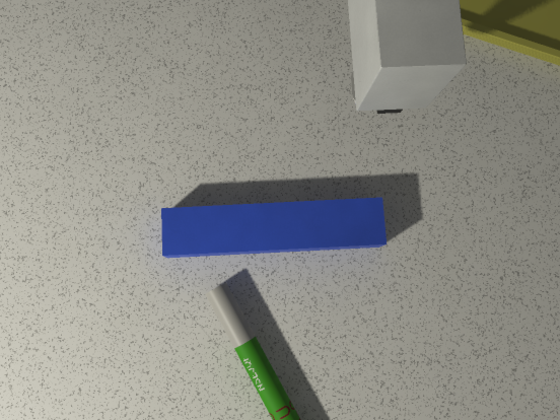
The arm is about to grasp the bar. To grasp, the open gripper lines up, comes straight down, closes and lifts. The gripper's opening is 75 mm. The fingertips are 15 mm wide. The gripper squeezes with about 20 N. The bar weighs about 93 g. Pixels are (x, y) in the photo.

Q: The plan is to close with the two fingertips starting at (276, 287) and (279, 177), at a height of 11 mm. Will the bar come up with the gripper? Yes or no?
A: Yes
